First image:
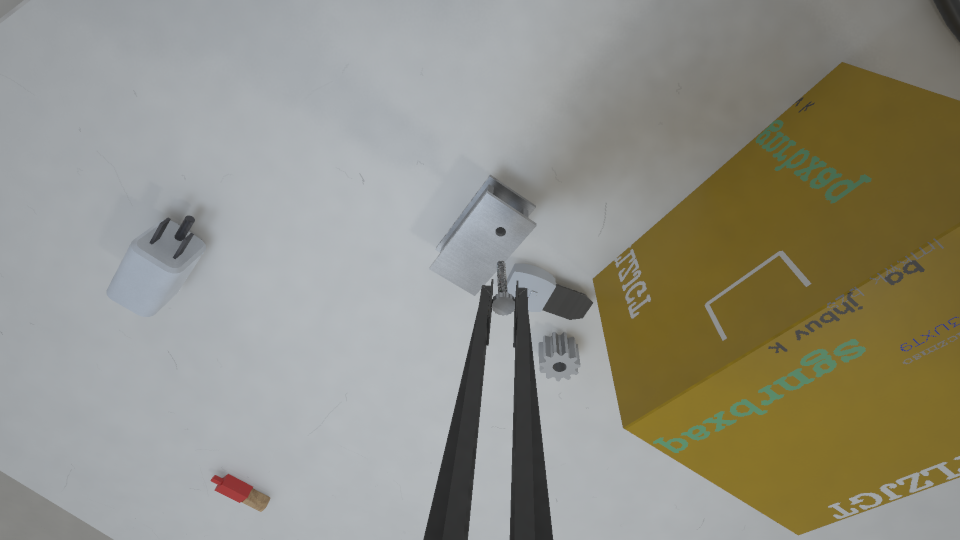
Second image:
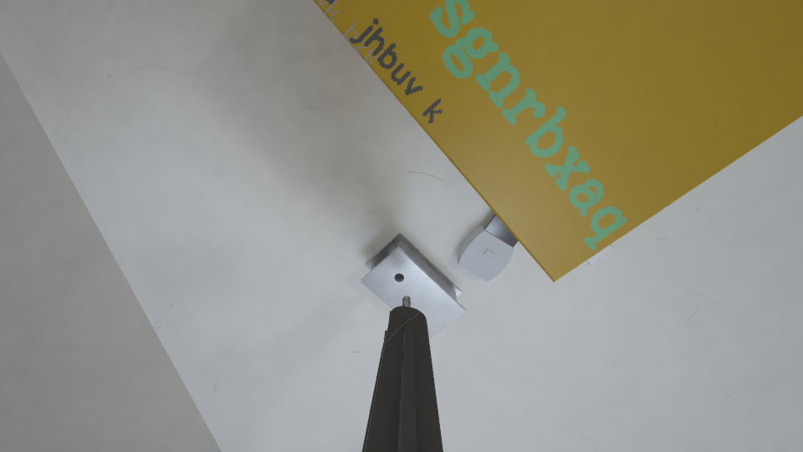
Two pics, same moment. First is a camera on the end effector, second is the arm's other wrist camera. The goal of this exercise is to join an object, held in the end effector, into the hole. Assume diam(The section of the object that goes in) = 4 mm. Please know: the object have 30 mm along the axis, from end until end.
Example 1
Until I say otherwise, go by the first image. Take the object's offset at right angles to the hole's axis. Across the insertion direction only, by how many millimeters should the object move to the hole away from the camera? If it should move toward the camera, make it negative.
-4.1 mm
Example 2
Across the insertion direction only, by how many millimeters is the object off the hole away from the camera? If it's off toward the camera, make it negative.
+4.1 mm
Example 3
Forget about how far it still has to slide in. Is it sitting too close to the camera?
No
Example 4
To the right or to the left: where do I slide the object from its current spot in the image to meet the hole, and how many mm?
To the left, 1.5 mm
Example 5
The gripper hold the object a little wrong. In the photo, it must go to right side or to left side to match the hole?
Left side
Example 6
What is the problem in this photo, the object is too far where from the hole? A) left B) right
B
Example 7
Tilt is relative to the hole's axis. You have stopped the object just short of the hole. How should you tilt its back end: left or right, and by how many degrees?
Left, 5°
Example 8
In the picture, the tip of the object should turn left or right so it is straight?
right
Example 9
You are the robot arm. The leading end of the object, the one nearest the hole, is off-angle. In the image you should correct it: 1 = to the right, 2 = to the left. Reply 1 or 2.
1
